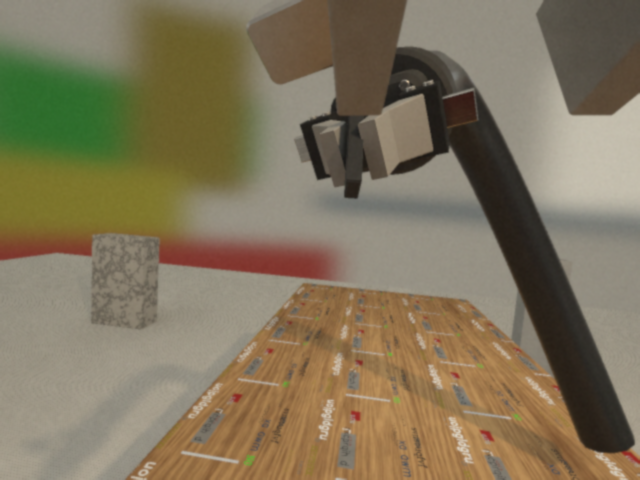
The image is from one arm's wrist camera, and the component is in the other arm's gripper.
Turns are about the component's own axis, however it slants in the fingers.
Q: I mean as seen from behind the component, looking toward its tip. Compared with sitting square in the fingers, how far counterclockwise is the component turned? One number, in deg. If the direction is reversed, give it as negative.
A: 27
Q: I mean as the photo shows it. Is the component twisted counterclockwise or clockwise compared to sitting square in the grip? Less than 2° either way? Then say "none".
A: Clockwise
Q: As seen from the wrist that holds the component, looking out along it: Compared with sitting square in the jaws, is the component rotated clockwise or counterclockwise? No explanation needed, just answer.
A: Counterclockwise
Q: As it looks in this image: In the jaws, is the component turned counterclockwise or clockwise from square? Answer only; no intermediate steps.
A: Clockwise
